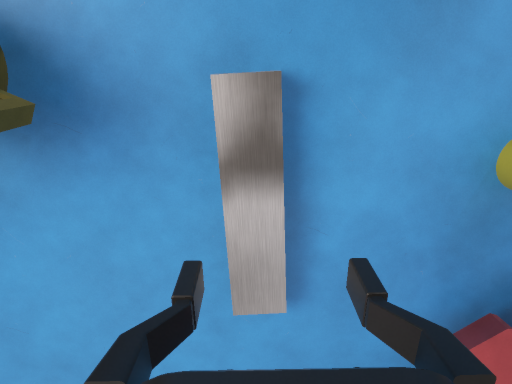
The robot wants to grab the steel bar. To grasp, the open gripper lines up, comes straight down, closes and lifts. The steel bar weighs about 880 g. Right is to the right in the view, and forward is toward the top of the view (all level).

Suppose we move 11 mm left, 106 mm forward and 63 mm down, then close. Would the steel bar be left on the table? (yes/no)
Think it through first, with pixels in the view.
Open fingertips: (188, 43) and (316, 42)
Their height above the table: 11 mm
Way in: clear.
Between the pads: nothing. They close 7 mm to the side of it.
Answer: yes
